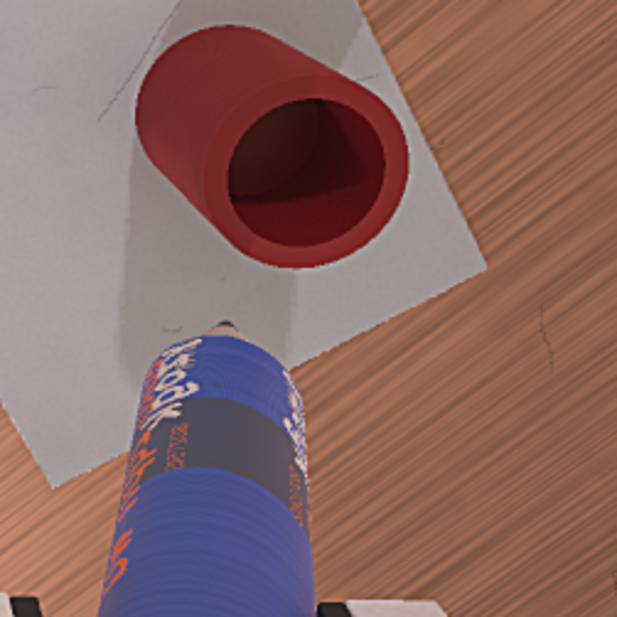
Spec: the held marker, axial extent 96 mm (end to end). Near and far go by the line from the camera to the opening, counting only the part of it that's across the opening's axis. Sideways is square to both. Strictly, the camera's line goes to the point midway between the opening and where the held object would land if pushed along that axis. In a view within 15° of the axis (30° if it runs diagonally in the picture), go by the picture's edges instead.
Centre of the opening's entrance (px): (306, 173)
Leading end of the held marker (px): (226, 326)
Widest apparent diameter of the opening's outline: 162 px
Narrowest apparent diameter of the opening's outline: 143 px
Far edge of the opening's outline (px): (357, 224)
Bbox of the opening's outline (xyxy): [227, 99, 385, 246]
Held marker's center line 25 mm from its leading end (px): (220, 406)
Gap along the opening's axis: 4 mm
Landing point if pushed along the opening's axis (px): (214, 312)
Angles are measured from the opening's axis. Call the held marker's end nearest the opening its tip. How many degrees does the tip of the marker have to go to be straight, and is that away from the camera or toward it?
17°, toward the camera
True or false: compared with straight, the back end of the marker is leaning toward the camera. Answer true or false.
true
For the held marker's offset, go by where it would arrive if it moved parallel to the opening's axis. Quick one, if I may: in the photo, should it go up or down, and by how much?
Up, 23 mm
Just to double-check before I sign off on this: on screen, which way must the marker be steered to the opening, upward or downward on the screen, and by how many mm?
Upward, 23 mm
